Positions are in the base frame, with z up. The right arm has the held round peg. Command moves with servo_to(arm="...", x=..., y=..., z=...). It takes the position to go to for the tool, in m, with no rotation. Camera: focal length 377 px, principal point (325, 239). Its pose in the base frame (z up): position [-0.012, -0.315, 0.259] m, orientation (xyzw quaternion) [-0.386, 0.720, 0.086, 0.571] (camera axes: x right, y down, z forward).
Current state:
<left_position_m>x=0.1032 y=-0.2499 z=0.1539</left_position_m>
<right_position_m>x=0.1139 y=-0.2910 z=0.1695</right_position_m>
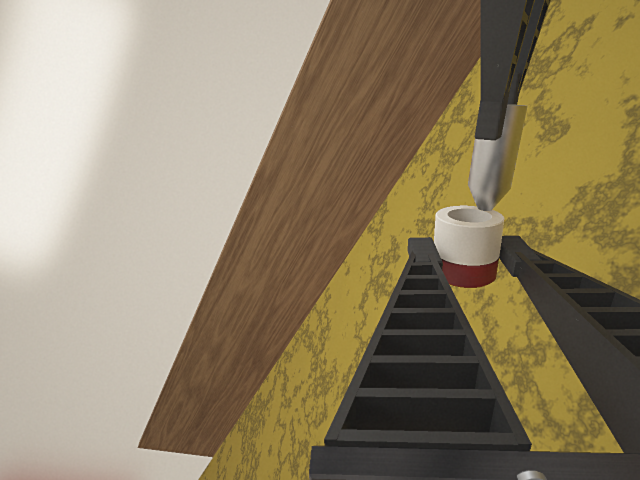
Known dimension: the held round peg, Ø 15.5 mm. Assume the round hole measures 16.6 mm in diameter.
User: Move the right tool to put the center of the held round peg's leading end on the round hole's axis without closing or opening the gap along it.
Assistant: servo_to(arm="right", x=0.1135, y=-0.2881, z=0.1749)
